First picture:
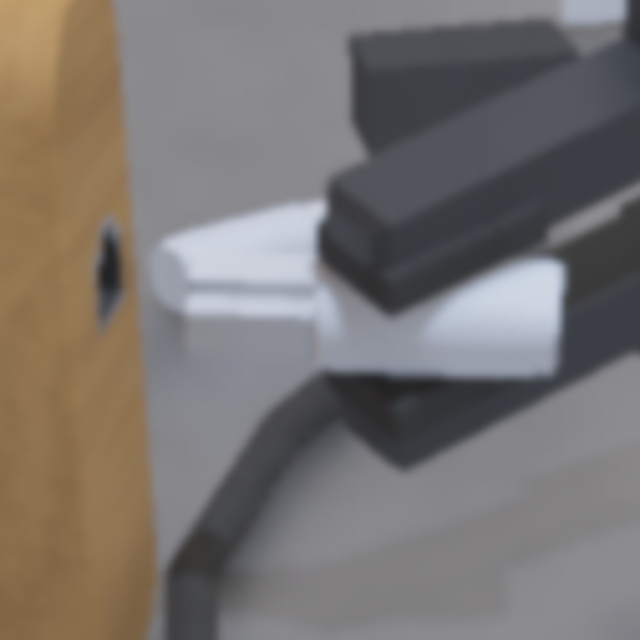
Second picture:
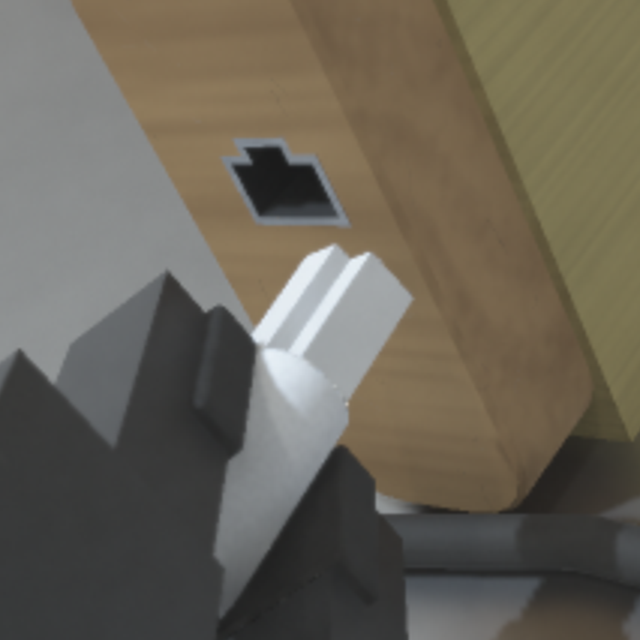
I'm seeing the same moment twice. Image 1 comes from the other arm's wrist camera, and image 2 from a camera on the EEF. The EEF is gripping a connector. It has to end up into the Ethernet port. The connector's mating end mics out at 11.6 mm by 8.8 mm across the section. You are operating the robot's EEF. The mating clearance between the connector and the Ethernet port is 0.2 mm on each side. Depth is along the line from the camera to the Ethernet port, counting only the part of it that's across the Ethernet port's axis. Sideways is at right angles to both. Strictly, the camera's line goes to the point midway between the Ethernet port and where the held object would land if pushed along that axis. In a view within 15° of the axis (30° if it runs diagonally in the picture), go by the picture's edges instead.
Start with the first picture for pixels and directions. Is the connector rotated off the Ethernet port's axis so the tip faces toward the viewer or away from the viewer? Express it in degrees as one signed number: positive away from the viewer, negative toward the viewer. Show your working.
If it were straight, the connector would be seen about 79° from end-on
It's seen about 84° from end-on
Its rear end leans 84 - 79 = 5° away from the viewer, so its tip points toward the viewer
Answer: -5

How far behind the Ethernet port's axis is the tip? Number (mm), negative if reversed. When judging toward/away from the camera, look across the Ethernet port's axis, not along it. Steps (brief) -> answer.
The first picture: tip at (191, 302), Ethernet port at (109, 279)
The second picture: tip at (357, 286), Ethernet port at (285, 190)
Let g be the gap along the axis, d the offset away from the first picture's camera, and s the offset downward in the first picture
s ≈ 2.7 mm
In the first picture it looks 9.6 mm out along the axis: 0.97 g + 0.23 d = 9.6
In the second picture it looks 11.9 mm across the axis (right is positive): 0.78 d + 0.63 s = 11.9
Solving: g = 6.8 mm, d = 13.1 mm
Answer: +13.1

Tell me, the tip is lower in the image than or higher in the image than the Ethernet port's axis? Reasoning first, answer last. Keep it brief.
Tip at (191, 302), Ethernet port at (109, 279)
Gap along the axis ≈ 6.8 mm
Pushed straight in, it lands at (135, 302)
Its miss has a component of 23.5 px toward the bottom of the picture
Scale that way ≈ 8.78 px/mm
Offset = 23.5 / 8.78 = 2.7 mm
Answer: lower

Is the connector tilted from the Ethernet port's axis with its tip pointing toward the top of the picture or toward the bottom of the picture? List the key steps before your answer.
Tip at (191, 302)
30 mm back along its center line: (447, 313)
If it were straight, that would be at (446, 304)
The difference has a component of 10.0 px toward the bottom of the picture
At about 8.75 px/mm, that's 10.0 / 8.75 = 1.1 mm
Its rear end leans asin(1.1 / 30) = 2° that way, so its tip points toward the top of the picture
Answer: up

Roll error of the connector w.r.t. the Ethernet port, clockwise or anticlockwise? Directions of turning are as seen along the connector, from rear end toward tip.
anticlockwise

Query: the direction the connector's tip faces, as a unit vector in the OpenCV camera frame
[-0.99, -0.06, 0.11]

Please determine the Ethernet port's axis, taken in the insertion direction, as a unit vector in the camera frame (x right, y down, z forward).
[-0.98, -0.04, 0.20]

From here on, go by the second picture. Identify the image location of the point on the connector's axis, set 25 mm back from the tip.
(237, 467)

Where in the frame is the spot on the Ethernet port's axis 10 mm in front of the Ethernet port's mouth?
(231, 249)

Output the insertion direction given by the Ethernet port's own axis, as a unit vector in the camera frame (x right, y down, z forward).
[0.53, -0.69, 0.50]

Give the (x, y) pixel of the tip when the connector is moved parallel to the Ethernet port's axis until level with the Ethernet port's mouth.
(392, 245)
